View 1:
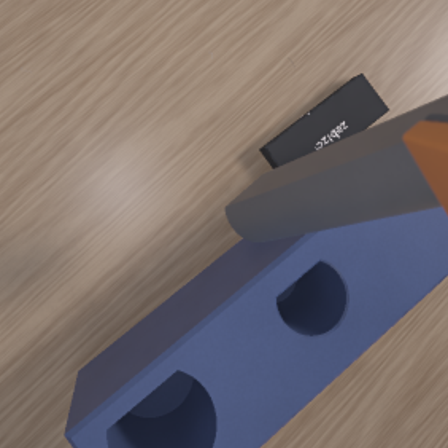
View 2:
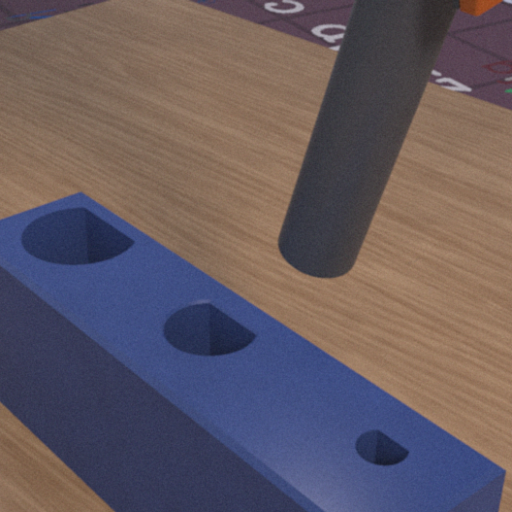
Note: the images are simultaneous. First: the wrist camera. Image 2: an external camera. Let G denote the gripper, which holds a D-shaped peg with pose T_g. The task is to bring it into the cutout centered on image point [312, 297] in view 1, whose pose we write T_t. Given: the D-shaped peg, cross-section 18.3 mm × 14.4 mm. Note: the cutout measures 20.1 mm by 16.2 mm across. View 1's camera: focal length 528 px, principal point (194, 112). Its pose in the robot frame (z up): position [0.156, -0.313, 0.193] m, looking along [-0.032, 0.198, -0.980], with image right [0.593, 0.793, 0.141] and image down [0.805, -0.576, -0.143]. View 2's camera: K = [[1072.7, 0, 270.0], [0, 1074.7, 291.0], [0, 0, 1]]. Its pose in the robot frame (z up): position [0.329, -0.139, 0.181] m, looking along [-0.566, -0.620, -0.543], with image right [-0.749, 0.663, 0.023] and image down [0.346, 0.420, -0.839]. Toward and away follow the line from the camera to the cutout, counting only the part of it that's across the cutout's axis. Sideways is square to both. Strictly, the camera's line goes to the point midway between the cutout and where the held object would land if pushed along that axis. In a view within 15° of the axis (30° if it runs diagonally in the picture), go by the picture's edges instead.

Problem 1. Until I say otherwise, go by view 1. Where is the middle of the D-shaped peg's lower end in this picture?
(256, 206)

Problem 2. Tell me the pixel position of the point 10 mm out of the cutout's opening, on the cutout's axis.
(326, 305)

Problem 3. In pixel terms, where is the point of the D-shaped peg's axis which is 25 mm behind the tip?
(310, 188)

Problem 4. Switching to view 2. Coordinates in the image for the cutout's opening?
(210, 326)

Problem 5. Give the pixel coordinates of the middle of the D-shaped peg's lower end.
(317, 248)

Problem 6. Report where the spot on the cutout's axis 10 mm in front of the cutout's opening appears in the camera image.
(209, 287)

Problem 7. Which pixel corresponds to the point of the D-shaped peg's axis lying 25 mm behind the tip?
(347, 165)

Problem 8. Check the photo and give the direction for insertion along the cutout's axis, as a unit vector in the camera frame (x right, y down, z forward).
[-0.02, 0.84, 0.54]

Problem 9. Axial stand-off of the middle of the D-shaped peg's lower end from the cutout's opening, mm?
8.3 mm

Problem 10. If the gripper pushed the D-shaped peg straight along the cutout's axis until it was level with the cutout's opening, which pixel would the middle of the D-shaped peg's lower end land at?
(315, 280)

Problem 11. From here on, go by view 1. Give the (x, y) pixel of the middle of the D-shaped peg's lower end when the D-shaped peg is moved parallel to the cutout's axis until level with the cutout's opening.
(248, 205)

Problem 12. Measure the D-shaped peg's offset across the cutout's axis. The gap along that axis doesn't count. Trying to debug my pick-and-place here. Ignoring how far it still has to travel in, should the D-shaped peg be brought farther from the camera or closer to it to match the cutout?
Farther

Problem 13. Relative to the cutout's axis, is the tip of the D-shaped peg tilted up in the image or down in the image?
Down

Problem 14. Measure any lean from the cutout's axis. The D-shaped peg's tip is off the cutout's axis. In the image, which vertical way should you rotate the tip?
Up

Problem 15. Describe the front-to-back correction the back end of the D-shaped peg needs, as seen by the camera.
Leaning toward the camera

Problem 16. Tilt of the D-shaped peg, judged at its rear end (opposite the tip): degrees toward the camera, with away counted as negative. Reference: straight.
-10°
